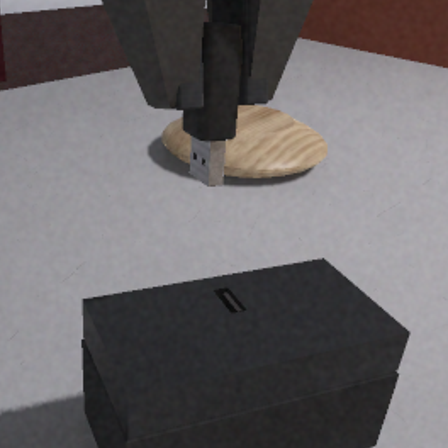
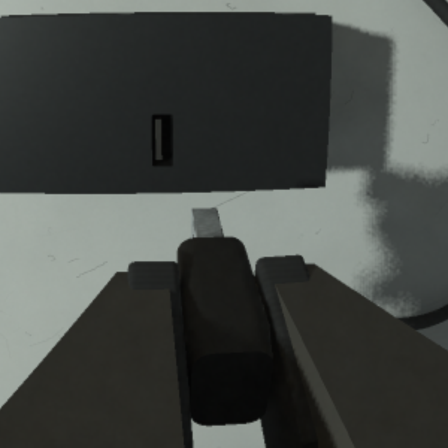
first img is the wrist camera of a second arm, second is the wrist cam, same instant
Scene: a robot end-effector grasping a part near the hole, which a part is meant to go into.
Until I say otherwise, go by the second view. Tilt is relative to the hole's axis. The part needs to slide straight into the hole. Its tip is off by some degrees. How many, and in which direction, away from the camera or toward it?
4.7 degrees, toward the camera.
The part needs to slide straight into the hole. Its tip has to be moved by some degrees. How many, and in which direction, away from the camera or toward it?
4.7 degrees, away from the camera.
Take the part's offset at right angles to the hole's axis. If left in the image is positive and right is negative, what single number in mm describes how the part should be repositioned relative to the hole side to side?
+4.2 mm
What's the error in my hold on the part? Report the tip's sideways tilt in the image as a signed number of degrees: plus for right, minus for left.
1.6°
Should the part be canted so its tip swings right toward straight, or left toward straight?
Left
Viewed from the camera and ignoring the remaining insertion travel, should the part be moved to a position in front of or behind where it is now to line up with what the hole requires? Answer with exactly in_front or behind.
in_front
